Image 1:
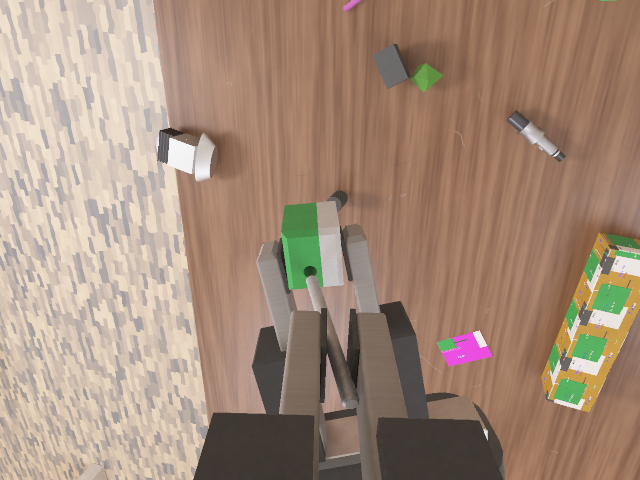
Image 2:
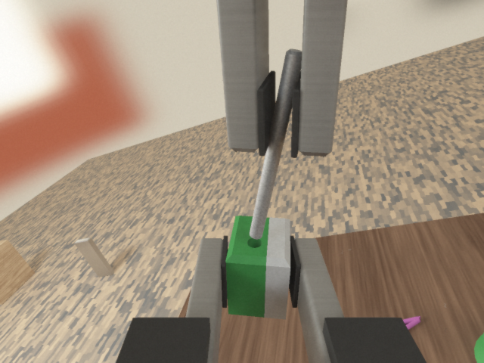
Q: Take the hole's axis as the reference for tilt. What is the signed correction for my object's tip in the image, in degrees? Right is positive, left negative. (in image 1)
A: 9°

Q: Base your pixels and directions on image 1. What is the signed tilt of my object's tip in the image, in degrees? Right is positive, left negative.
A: -9°

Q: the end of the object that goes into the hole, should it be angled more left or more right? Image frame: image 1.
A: right

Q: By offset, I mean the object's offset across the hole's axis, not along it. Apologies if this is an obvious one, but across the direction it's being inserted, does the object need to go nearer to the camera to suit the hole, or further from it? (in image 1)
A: nearer

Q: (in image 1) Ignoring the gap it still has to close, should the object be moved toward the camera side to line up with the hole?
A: Yes

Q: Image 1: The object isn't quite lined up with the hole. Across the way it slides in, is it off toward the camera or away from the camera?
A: away
